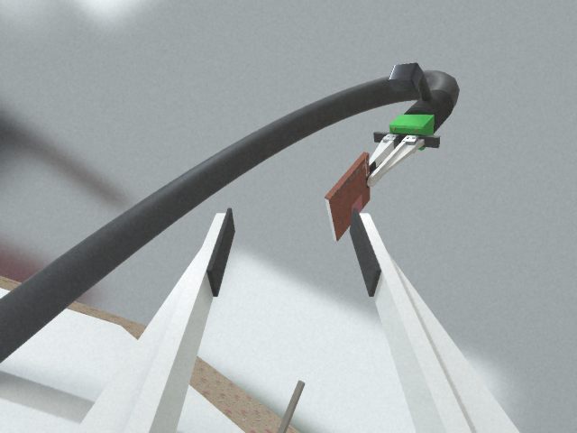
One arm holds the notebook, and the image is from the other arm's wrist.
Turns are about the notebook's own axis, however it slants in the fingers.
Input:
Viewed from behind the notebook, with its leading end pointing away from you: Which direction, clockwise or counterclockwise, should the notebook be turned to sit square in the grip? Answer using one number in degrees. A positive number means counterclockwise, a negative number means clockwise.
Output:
-9

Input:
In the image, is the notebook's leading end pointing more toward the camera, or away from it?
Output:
toward

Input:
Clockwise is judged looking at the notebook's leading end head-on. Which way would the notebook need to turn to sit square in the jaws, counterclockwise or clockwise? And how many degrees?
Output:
counterclockwise, 9 degrees

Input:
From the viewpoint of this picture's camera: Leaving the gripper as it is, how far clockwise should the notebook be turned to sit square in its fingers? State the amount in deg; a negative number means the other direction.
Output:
-9
